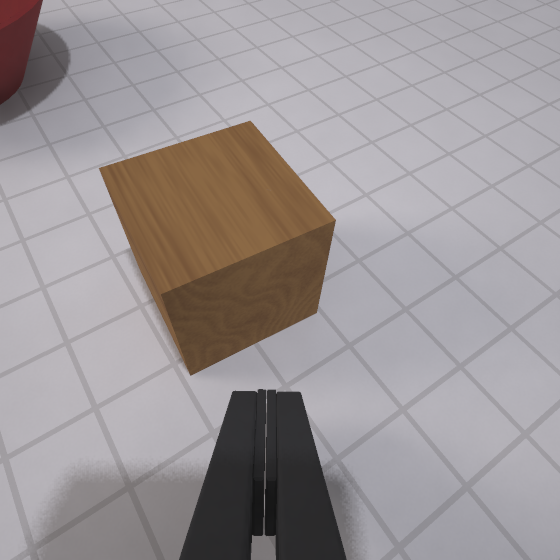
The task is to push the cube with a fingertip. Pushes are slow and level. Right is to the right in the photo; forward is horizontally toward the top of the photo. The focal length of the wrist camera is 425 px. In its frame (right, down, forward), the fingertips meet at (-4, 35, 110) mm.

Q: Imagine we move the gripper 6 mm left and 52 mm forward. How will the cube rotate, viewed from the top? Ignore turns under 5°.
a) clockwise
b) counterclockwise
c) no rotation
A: b
